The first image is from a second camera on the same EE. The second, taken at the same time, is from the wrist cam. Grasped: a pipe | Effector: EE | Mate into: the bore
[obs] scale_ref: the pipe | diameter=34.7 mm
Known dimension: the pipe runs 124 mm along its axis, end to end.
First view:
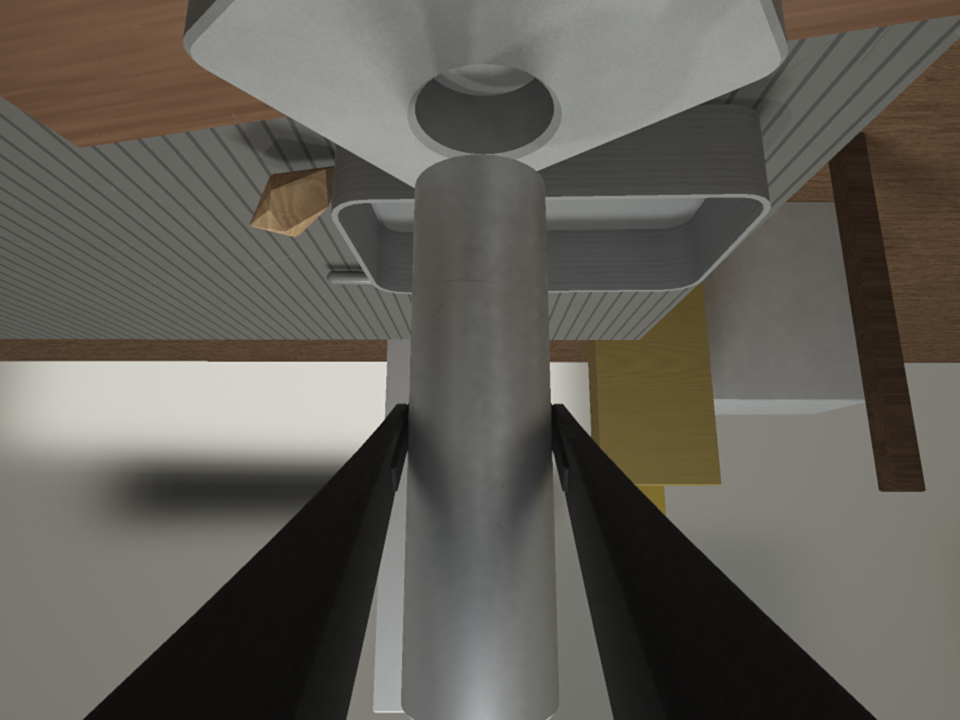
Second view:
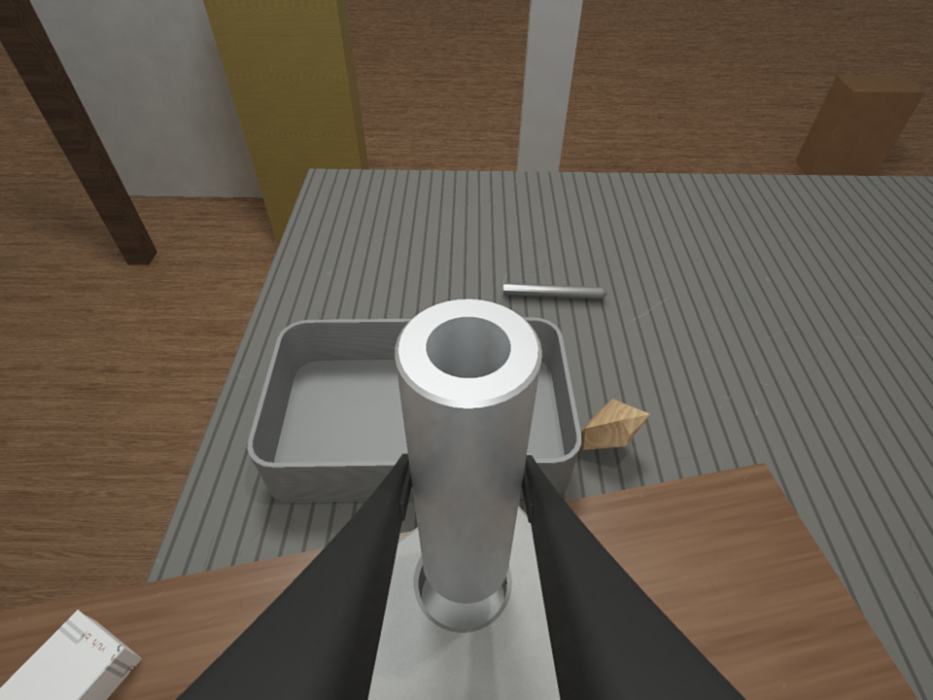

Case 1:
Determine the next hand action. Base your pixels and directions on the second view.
It's lined up and straight, so slide it straight in.
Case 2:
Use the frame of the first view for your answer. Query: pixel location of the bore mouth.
x=484, y=120
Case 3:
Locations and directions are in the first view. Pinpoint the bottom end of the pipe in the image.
x=480, y=191
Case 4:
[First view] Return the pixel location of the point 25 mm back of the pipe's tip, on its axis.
x=480, y=279
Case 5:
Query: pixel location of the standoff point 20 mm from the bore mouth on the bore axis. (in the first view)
x=484, y=186
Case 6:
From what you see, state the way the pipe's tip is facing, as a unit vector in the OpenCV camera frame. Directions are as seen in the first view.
[0.00, -0.98, 0.22]
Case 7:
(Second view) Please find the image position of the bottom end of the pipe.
x=465, y=558
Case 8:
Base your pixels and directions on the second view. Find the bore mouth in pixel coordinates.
x=462, y=579
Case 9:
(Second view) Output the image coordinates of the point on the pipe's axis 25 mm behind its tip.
x=466, y=530
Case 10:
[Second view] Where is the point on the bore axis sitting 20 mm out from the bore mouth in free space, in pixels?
x=462, y=561
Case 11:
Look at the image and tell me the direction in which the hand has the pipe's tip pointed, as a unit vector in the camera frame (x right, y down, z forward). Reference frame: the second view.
[-0.01, 0.68, 0.73]
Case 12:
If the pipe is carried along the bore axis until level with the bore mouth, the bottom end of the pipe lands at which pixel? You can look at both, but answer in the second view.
x=465, y=577
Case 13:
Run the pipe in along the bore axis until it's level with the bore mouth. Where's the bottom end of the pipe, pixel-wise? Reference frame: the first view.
x=480, y=122
